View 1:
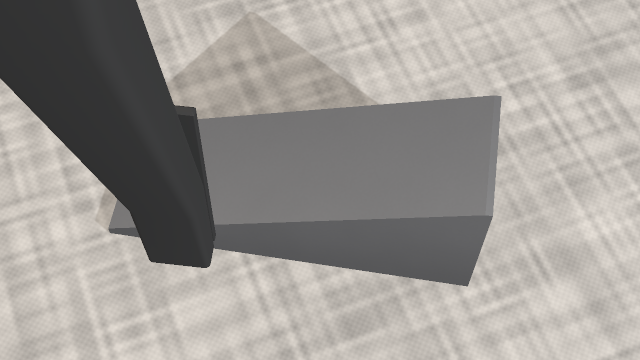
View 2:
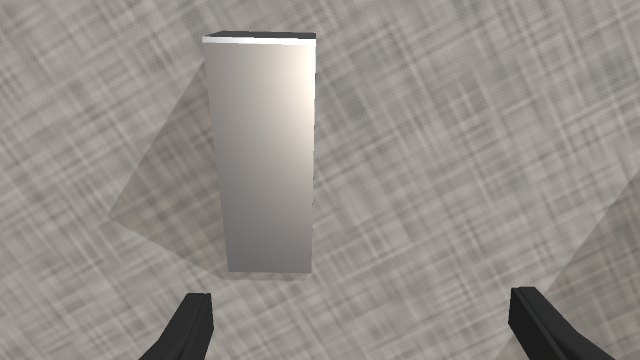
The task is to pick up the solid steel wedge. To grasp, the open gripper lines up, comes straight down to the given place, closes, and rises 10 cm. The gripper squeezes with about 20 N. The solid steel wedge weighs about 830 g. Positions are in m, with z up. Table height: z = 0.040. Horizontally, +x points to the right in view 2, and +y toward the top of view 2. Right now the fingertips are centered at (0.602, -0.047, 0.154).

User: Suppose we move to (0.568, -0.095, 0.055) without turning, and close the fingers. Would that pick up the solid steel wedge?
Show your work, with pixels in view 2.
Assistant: Open fingertips: (181, 290) and (353, 287)
Their height above the table: 0.015 m
Way in: clear.
Between the pads: nothing. They close 0.011 m short of it.
Answer: No
